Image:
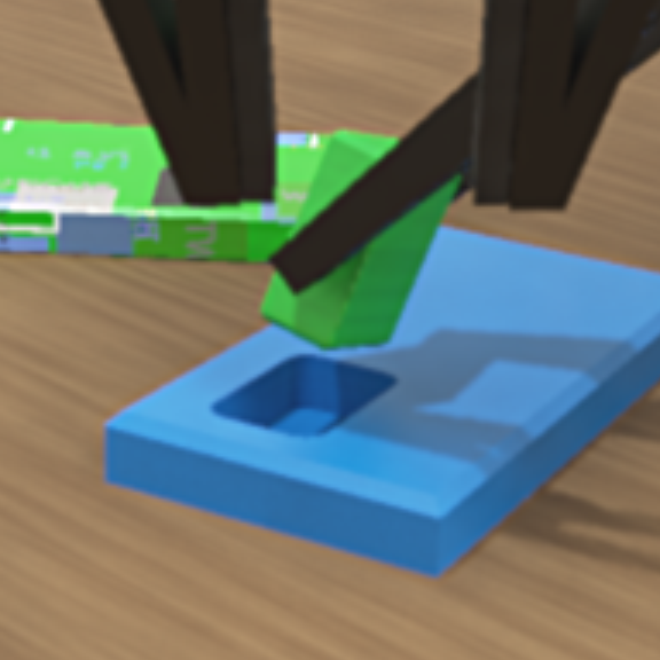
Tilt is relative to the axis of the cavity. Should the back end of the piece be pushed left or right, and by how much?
Left, 20°

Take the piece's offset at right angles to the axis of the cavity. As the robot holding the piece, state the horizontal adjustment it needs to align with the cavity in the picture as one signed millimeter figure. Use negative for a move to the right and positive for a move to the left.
+2 mm

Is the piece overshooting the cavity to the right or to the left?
right

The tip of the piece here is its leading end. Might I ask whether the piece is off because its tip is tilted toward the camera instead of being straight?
Yes

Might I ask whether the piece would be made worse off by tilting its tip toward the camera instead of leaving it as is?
Yes
